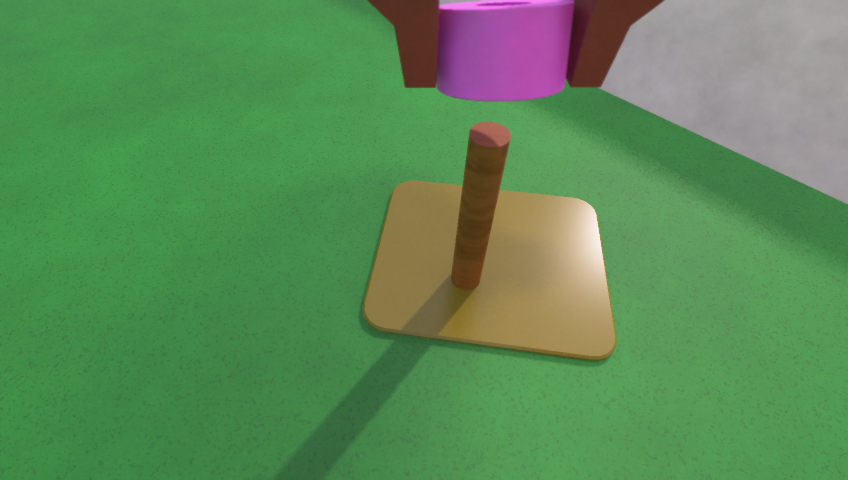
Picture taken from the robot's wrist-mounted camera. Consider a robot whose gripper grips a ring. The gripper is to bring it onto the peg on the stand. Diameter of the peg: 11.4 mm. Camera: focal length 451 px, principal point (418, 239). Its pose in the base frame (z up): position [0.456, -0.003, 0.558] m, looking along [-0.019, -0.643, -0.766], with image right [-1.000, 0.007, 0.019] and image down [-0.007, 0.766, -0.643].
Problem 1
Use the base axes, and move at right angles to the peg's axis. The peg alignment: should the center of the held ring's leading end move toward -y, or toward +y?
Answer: -y
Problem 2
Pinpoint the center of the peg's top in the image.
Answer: (490, 134)
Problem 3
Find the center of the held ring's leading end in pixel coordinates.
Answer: (499, 86)
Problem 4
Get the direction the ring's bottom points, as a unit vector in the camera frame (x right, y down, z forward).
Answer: [0.04, 0.86, 0.51]
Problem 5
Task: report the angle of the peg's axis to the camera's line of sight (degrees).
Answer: 54
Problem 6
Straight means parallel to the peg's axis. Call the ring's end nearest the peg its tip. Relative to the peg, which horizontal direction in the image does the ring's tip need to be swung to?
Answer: Left
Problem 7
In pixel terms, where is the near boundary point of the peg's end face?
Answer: (487, 146)
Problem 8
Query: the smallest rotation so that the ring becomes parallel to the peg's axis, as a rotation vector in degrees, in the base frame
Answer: [-20, -3, 0]
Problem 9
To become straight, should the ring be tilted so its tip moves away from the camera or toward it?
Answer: It should be tilted so its tip moves away from the camera.
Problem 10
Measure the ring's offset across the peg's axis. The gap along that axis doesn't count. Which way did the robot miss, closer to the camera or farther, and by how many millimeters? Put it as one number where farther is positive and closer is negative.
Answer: -1 mm
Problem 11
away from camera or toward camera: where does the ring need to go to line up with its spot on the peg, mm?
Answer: away from camera, 1 mm
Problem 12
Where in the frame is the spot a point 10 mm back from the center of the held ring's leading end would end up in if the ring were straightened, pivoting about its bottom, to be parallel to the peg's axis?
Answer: (506, 47)
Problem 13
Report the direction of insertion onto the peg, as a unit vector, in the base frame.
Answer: [0.00, 0.00, -1.00]
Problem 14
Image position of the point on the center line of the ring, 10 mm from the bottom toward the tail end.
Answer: (501, 42)
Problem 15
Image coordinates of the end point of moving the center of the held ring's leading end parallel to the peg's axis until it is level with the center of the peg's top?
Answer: (490, 136)
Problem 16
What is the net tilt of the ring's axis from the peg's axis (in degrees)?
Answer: 20
